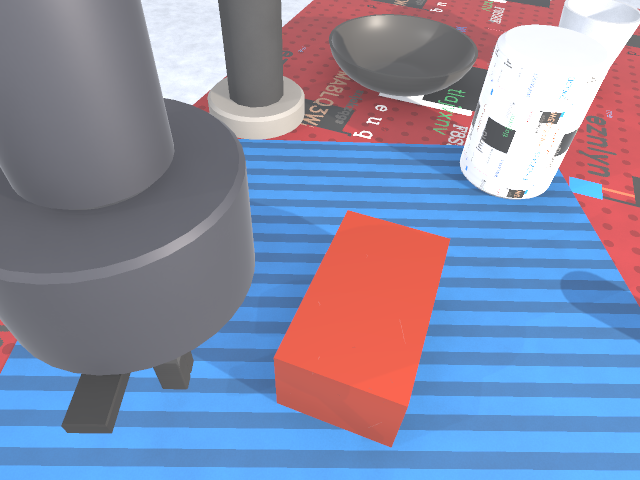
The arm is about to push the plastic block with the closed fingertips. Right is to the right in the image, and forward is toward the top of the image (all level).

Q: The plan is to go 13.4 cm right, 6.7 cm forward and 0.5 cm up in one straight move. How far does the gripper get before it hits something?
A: About 5.4 cm
